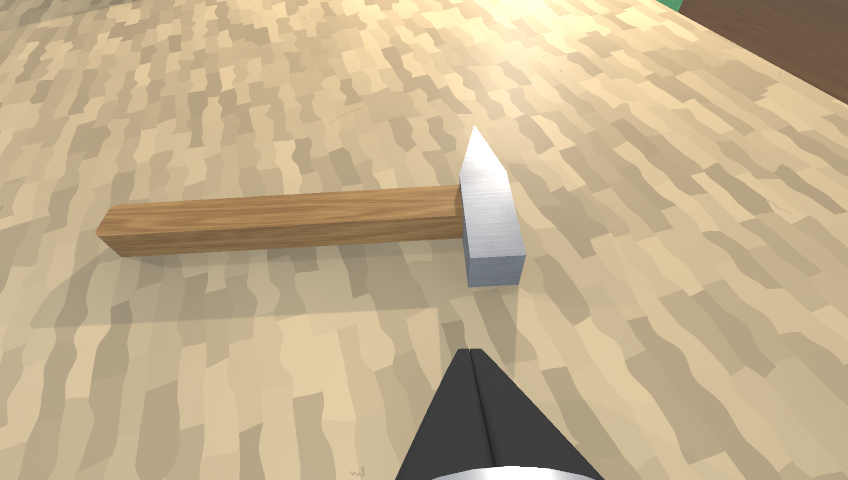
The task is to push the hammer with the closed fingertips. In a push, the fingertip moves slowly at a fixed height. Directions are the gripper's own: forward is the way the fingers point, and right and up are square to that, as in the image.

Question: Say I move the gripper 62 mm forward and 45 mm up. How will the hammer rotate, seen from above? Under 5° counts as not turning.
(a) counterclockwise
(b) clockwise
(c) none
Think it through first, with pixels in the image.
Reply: The push goes from (469, 363) to (458, 211).
In the image, it goes mostly up.
The center of mass is at (461, 212). Projected to the push's height, it's at (461, 206).
The push's line passes through the center of mass.
Pushing up, through the center of mass, slides it with almost no turn.
Answer: c
